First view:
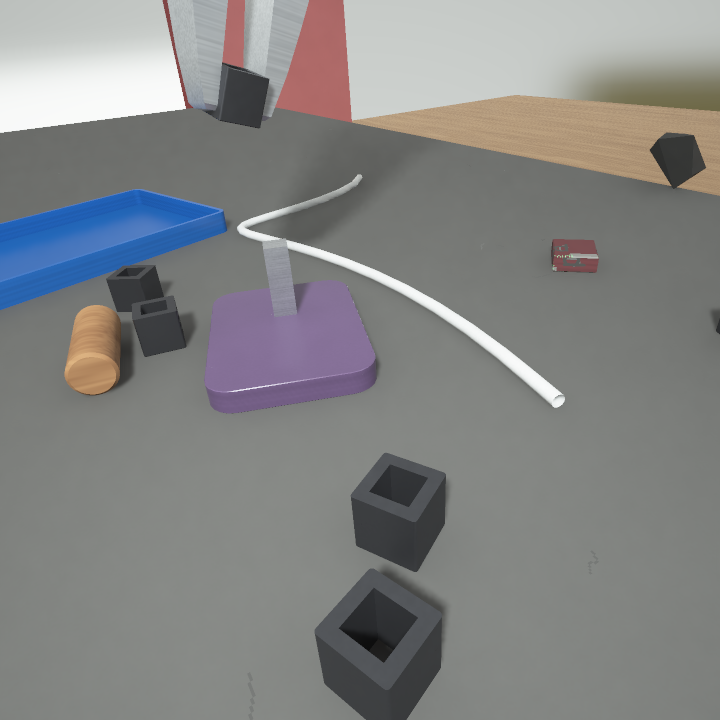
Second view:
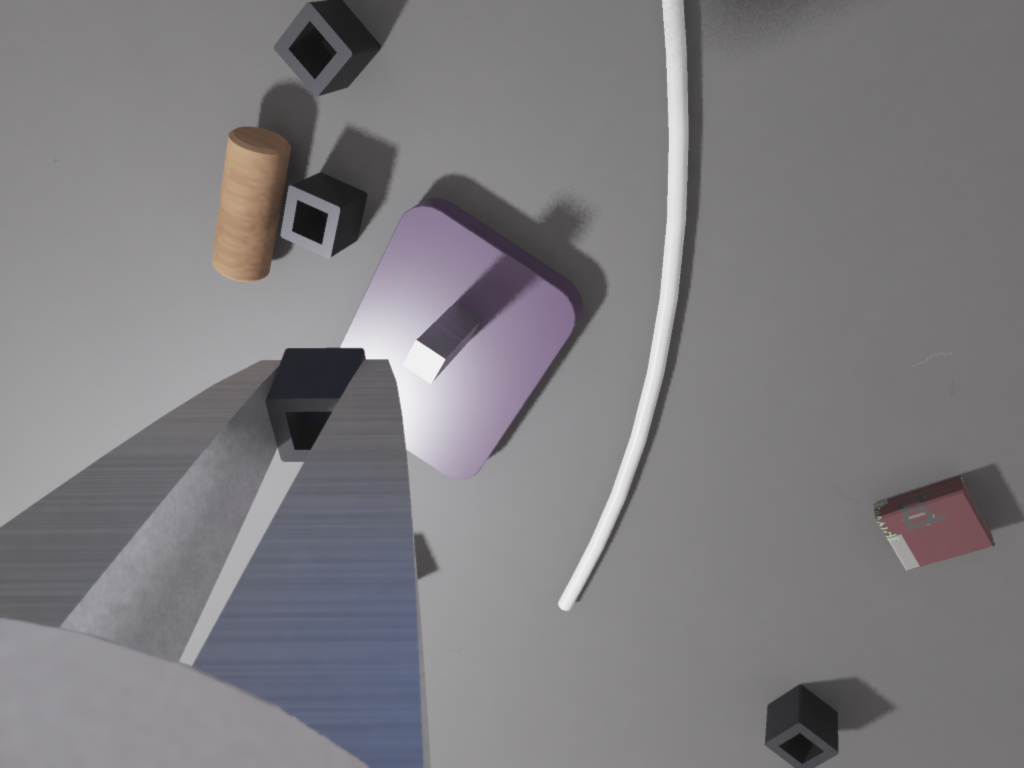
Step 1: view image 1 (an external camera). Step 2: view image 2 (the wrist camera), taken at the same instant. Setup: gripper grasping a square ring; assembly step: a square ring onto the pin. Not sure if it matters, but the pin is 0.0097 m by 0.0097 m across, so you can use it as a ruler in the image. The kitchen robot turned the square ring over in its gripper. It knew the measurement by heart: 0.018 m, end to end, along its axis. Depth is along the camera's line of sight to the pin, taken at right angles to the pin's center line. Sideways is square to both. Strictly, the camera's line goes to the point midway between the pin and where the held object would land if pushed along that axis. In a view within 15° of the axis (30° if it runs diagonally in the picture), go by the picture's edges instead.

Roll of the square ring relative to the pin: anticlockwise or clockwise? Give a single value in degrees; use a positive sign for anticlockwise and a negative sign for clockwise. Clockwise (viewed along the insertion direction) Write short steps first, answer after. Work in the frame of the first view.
Across its leading end, its midline runs from [208, 114] to [249, 122]
Matched to the pin, that would run from [206, 112] to [252, 125]
So it's rolled about 28° anticlockwise
=> 28
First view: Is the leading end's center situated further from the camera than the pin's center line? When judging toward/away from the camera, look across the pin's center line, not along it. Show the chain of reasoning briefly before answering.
The first view: leading end at [229, 118], pin at [274, 243]
The second view: leading end at [330, 378], pin at [423, 362]
Let g be the gap along the axis, d the offset away from the first view's camera, and s the offset to the right in the first view
s ≈ -9.2 mm
In the first view it looks 47.9 mm out along the axis: 0.95 g + 0.32 d + 0.01 s = 47.9
In the second view it looks 16.8 mm out along the axis: 0.59 g - 0.79 d - 0.19 s = 16.8
Solving: g = 45.5 mm, d = 14.9 mm
=> yes
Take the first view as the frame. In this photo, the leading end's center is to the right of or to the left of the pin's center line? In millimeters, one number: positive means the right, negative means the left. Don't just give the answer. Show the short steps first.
Leading end at [229, 118], pin at [274, 243]
Gap along the axis ≈ 45.6 mm
Pushed straight on, it lands at [250, 235]
Its miss has a component of 22.4 px to the left
Scale that way ≈ 2.45 px/mm
Offset = 22.4 / 2.45 = 9.1 mm
=> -9.1
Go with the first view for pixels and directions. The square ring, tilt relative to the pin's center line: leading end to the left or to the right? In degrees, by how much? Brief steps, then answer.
Leading end at [229, 118]
10 mm back along its center line: [234, 90]
If it were straight, that would be at [224, 89]
The difference has a component of 9.6 px to the right
At about 2.75 px/mm, that's 9.6 / 2.75 = 3.5 mm
Its tail end leans asin(3.5 / 10) = 20° that way, so its leading end points to the left
=> left, 20°
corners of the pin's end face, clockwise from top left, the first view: [262, 241], [285, 238], [287, 246], [263, 249]
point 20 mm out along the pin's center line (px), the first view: [266, 193]
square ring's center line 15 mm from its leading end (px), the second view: [317, 423]
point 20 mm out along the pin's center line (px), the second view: [392, 395]
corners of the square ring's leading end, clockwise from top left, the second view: [284, 347], [364, 346], [374, 407], [299, 408]
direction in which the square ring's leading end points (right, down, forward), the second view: [0.00, -0.62, 0.79]
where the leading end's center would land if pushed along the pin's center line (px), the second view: [415, 304]
